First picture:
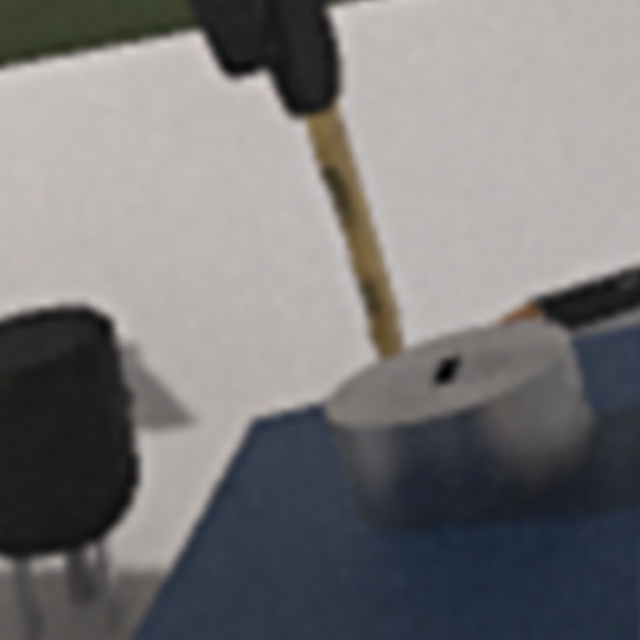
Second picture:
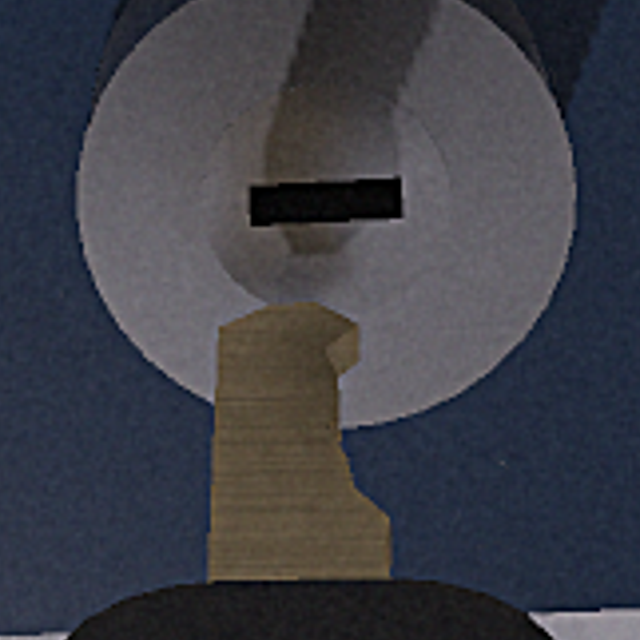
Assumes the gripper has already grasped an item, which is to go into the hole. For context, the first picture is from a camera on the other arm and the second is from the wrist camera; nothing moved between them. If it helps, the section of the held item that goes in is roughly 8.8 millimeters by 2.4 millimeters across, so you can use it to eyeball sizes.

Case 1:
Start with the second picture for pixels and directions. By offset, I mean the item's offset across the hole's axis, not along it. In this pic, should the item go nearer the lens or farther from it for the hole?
Nearer

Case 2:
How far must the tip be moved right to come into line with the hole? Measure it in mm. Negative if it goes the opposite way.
+2.1

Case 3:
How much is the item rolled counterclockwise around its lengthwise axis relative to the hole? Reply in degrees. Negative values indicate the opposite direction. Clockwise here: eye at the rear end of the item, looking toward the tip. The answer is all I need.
-2

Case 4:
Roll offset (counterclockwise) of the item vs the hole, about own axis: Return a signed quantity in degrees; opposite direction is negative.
-2
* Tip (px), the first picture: (391, 353)
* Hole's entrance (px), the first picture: (447, 371)
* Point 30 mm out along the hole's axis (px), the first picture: (377, 128)
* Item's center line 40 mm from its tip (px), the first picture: (297, 29)
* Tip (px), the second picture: (295, 321)
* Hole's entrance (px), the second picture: (325, 201)
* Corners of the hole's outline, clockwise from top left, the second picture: (247, 185), (401, 177), (403, 218), (250, 226)
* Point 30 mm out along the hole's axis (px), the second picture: (342, 450)
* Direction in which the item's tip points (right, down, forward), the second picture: [0.03, -0.24, 0.97]
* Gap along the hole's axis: 3.0 mm
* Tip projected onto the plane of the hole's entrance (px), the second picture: (294, 299)
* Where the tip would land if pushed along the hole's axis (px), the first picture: (398, 377)
